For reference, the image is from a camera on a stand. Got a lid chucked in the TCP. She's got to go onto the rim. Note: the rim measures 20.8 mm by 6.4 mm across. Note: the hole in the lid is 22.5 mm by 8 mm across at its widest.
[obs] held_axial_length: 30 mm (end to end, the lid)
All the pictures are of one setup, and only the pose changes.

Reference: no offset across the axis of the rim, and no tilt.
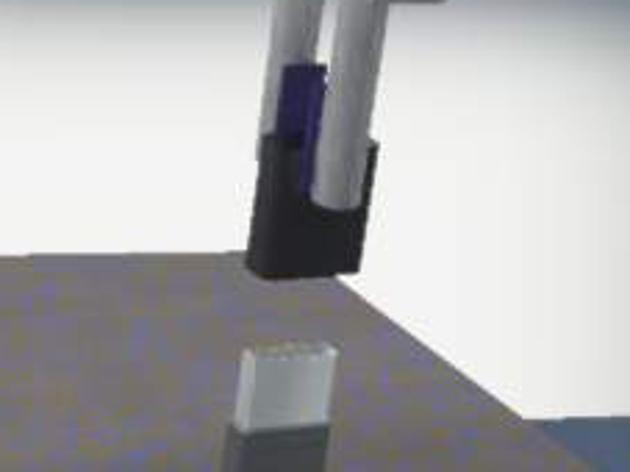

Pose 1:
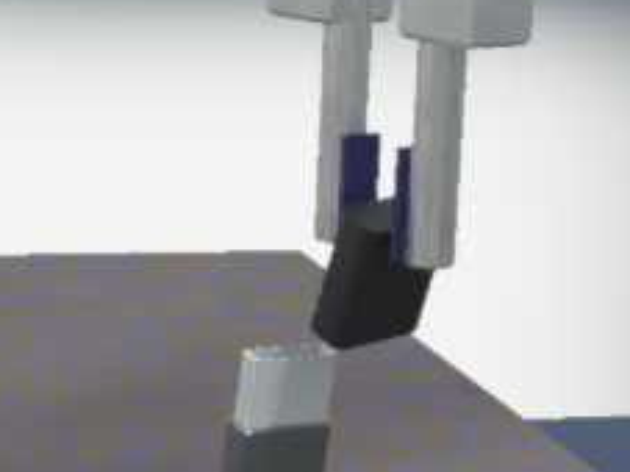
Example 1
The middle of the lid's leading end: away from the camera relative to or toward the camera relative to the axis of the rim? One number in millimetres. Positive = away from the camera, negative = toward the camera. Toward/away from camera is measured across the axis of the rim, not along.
-3.4
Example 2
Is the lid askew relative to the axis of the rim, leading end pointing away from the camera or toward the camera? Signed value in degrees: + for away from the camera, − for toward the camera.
9
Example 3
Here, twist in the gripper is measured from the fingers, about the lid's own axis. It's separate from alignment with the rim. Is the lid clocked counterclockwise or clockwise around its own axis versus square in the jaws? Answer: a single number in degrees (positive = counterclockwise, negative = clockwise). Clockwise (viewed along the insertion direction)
-1
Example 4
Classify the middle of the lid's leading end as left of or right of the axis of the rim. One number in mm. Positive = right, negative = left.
15.1
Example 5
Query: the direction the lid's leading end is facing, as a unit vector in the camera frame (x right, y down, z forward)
[-0.25, 0.86, 0.44]

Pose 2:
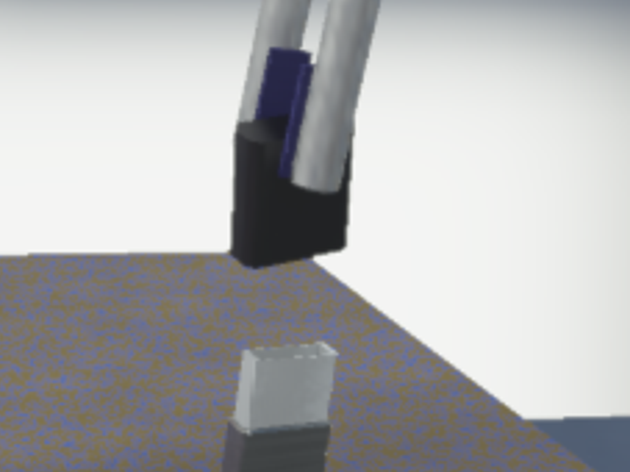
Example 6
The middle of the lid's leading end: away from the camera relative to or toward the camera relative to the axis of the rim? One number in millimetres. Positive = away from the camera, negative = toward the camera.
2.7
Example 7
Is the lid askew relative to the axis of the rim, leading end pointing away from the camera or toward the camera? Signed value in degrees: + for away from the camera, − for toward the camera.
7
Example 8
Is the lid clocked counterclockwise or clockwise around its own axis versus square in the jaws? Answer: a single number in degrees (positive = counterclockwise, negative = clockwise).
-1
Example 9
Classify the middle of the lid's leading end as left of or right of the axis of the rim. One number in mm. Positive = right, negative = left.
-3.5
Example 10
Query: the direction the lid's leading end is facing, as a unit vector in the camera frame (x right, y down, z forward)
[-0.06, 0.91, 0.42]

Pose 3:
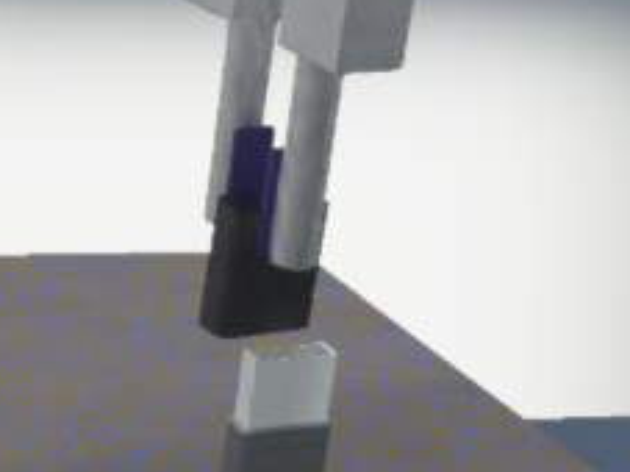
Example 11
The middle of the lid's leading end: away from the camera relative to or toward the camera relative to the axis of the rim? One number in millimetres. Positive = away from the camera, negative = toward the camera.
9.7
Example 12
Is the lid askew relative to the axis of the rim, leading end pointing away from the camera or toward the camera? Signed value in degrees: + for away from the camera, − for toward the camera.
0
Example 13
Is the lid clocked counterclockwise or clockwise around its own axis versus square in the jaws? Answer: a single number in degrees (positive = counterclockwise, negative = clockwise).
0
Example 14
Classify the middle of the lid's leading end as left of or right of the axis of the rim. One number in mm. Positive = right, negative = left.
-8.9
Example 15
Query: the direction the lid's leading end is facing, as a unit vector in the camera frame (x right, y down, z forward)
[-0.17, 0.93, 0.31]

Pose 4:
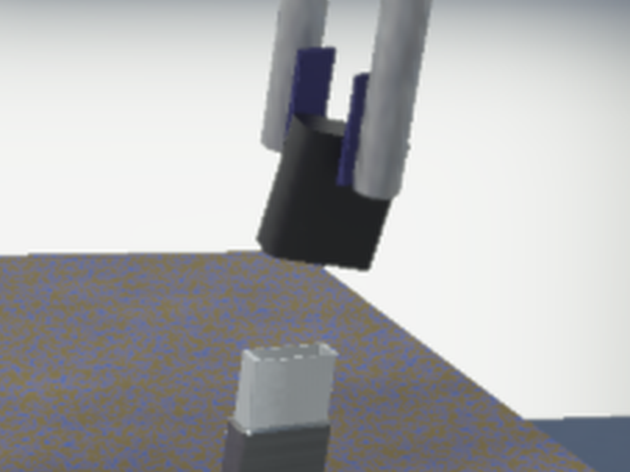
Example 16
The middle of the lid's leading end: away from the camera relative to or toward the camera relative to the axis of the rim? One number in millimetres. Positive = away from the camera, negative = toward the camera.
0.8
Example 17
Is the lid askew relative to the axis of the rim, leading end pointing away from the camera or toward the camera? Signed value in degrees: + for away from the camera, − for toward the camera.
-1
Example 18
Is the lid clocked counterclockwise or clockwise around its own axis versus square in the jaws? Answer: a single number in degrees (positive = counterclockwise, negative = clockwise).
-23
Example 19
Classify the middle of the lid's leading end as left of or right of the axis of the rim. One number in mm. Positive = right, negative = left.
1.8
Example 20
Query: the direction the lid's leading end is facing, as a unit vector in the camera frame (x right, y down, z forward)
[-0.30, 0.91, 0.28]

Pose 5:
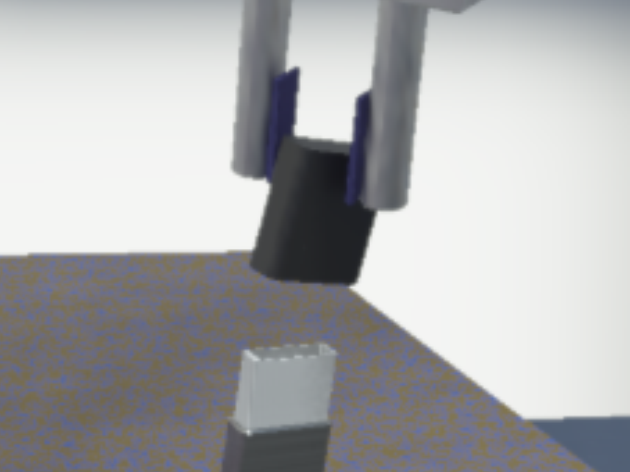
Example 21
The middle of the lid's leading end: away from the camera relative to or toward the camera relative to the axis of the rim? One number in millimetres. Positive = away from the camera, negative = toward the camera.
3.9
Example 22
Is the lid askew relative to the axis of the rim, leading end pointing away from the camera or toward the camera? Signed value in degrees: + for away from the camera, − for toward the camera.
-6
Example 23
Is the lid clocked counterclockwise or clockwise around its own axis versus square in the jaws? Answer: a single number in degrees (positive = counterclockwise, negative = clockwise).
-29
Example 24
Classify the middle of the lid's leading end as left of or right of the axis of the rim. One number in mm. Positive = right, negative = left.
0.4
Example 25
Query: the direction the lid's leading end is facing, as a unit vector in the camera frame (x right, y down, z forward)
[-0.26, 0.95, 0.20]
